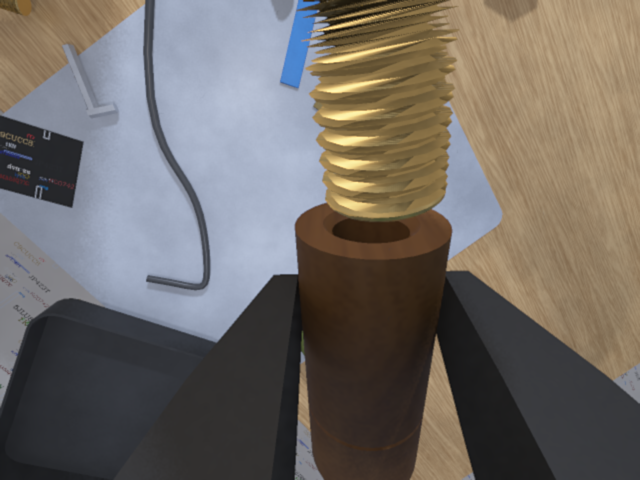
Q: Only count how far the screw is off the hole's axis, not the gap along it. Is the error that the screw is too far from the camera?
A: No
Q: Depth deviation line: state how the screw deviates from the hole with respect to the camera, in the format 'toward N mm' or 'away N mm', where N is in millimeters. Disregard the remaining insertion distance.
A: toward 25 mm
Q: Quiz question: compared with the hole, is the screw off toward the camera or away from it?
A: Toward it
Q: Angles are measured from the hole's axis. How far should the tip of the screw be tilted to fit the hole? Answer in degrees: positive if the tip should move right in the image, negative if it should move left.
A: -5°
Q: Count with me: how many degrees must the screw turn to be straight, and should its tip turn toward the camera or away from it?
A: 9 degrees, toward the camera.
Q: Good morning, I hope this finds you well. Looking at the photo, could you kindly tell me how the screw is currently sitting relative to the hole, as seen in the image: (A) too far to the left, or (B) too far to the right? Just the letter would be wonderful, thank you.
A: B
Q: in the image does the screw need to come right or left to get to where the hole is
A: left
